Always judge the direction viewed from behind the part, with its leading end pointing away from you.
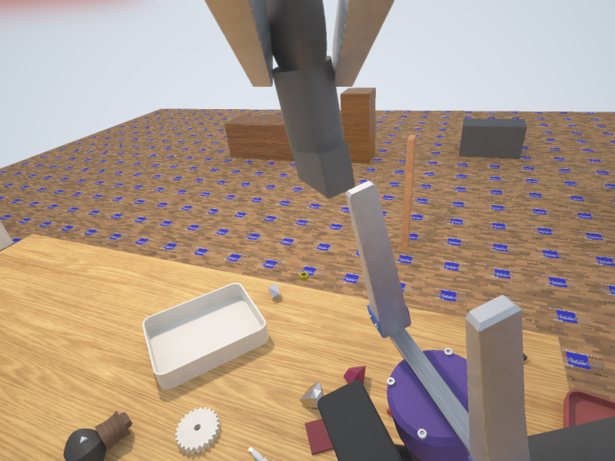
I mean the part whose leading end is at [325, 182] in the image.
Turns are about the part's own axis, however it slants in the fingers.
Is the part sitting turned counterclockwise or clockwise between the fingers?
Counterclockwise
